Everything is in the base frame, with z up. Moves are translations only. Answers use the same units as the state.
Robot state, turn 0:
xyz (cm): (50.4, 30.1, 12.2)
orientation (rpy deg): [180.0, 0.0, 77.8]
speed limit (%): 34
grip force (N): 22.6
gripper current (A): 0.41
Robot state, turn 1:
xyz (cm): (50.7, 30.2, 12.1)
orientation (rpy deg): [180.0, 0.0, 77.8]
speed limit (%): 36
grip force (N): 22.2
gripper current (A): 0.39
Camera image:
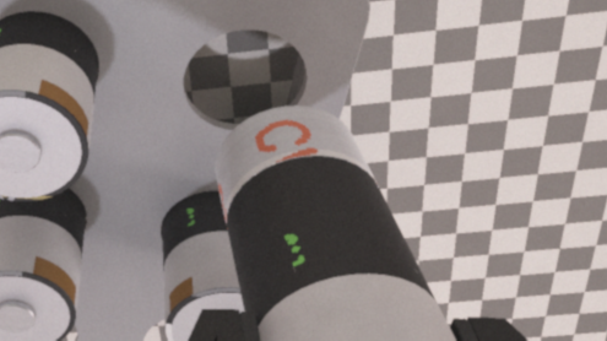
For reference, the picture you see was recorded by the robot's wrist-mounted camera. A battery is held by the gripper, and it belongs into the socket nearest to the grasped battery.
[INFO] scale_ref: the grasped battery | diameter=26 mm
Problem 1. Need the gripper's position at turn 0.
(50.4, 30.1, 12.2)
